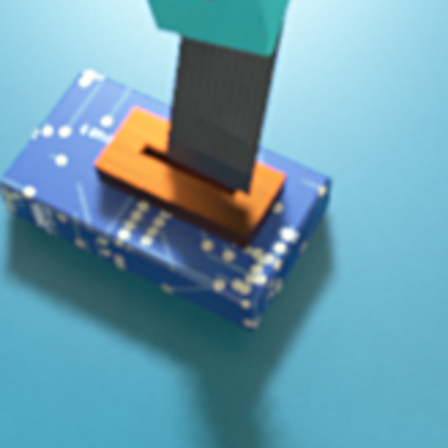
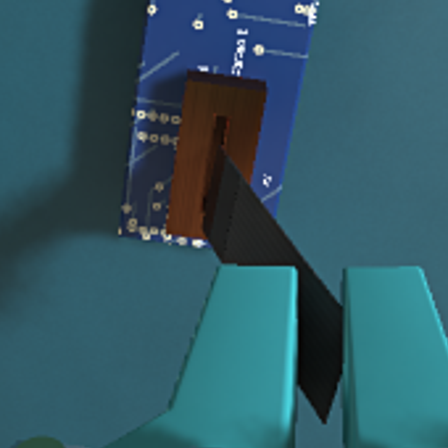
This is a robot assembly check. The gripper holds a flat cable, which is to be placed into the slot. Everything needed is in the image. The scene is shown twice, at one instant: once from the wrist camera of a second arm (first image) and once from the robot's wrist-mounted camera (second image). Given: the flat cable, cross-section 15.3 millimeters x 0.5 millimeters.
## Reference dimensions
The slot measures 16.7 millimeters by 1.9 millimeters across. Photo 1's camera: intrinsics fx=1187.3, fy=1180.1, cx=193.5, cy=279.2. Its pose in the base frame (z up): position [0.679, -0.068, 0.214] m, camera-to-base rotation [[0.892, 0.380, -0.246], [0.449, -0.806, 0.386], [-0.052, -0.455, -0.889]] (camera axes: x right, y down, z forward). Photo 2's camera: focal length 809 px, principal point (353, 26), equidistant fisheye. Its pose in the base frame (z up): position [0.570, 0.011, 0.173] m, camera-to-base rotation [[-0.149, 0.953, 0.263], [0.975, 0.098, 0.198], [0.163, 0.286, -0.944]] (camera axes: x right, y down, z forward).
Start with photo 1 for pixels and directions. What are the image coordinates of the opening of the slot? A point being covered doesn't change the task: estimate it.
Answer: (189, 169)
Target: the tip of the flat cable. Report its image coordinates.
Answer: (206, 174)
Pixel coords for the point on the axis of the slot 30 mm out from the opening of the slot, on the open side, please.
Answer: (176, 48)
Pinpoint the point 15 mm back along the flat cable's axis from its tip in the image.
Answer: (219, 97)
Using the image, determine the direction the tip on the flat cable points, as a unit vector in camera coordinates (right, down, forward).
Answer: [-0.11, 0.68, 0.73]
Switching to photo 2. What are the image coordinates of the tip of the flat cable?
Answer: (210, 187)
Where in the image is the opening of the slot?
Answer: (214, 166)
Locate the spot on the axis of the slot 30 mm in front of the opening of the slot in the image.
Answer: (216, 272)
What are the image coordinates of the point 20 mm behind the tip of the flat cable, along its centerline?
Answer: (256, 257)
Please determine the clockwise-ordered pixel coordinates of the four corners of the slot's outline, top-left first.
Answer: (216, 117), (227, 118), (212, 212), (201, 211)
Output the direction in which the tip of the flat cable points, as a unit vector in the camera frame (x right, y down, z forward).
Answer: [-0.46, -0.32, 0.83]
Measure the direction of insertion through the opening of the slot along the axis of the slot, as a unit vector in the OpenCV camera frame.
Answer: [-0.16, -0.29, 0.94]
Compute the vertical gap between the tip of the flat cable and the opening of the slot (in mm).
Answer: 1.2
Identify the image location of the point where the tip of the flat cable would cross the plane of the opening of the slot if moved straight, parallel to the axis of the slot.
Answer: (210, 184)
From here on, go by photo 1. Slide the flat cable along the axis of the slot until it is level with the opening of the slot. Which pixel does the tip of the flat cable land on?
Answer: (207, 178)
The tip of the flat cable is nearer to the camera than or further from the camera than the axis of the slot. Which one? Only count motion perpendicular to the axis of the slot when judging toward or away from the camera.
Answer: Nearer
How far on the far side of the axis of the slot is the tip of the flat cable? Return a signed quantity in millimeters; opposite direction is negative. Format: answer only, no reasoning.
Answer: -2.0
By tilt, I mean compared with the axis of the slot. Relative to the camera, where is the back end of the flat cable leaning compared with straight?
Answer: Away from the camera
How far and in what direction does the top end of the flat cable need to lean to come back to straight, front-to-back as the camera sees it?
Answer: 15° toward the camera
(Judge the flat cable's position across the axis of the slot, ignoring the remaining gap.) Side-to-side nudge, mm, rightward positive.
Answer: -2.6 mm
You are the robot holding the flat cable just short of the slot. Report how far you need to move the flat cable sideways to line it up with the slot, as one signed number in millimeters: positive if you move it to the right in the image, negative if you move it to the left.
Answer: -2.6 mm
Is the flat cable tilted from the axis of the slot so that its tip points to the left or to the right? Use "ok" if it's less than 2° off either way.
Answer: Left
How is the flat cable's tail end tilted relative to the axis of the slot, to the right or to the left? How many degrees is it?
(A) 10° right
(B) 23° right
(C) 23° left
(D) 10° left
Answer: A
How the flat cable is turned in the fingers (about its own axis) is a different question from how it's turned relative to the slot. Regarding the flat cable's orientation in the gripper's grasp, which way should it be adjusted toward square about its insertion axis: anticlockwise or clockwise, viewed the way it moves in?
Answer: Anticlockwise
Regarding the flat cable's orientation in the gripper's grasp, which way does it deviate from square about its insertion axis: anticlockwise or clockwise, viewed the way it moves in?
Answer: Clockwise
